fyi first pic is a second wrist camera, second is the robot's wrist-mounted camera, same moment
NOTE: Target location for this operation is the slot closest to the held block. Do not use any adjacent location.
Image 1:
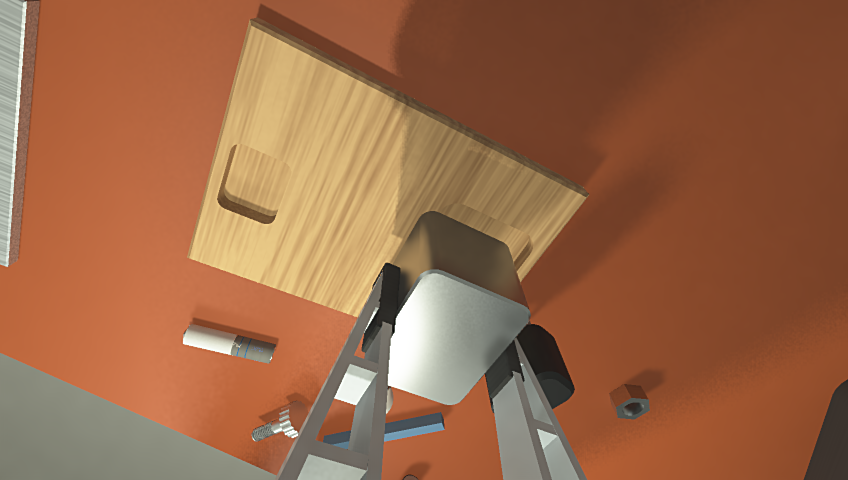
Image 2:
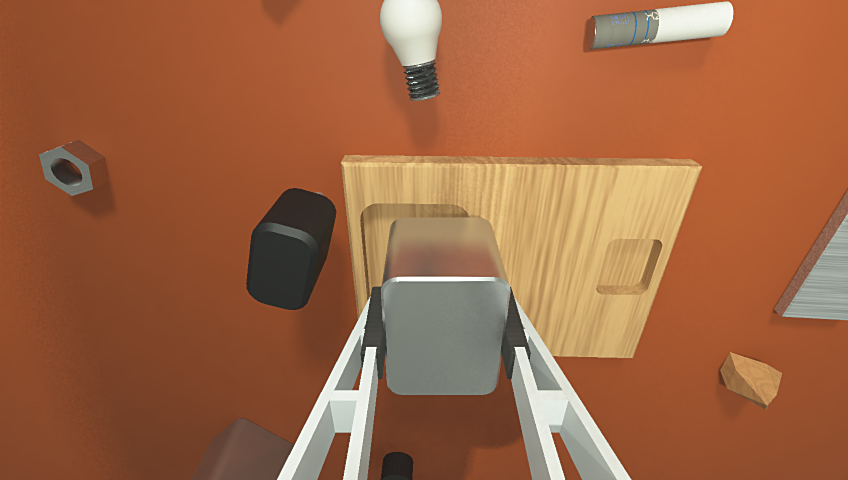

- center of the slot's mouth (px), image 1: (460, 271)
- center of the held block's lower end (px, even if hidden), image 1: (439, 275)
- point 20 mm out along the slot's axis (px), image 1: (465, 299)
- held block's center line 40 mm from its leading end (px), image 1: (442, 341)
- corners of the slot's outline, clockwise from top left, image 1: (447, 197), (541, 240), (470, 331), (386, 300)
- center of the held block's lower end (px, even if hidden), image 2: (440, 273)
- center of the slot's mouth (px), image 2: (415, 264)
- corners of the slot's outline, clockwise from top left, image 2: (358, 202), (471, 204), (464, 316), (368, 314)
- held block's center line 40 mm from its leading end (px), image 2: (443, 338)
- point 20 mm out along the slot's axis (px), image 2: (413, 290)
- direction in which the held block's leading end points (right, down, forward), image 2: [0.00, -0.51, 0.86]
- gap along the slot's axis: 0.86 cm
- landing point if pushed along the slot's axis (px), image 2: (440, 262)
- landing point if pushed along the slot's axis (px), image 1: (438, 264)
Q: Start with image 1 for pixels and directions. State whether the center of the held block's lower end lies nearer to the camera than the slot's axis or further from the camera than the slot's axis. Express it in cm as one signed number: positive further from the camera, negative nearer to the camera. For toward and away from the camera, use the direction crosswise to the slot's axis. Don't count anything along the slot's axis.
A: -0.55
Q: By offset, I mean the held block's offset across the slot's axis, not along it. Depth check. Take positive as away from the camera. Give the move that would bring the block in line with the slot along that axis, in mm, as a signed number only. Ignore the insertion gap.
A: +5.5
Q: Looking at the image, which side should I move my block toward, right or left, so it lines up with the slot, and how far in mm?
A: Right, 9.9 mm
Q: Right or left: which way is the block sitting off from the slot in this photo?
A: left
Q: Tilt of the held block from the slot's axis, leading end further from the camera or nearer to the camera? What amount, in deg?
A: further, 1°
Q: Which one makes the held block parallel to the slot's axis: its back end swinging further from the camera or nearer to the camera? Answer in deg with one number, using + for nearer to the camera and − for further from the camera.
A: -1
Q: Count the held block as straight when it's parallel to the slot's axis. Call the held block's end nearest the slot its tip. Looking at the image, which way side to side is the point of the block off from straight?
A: Right
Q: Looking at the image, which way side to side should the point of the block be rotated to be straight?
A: Left
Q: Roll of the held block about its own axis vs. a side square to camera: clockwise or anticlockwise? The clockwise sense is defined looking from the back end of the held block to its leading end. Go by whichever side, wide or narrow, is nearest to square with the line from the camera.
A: clockwise
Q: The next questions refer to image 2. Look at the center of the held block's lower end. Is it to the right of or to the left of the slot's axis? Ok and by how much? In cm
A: right, 1.12 cm
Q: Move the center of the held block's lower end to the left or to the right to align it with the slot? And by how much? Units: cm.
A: left, 1.12 cm
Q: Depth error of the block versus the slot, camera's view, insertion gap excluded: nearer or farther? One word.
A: nearer
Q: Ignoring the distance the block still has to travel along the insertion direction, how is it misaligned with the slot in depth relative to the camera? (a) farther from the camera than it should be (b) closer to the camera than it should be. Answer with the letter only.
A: b
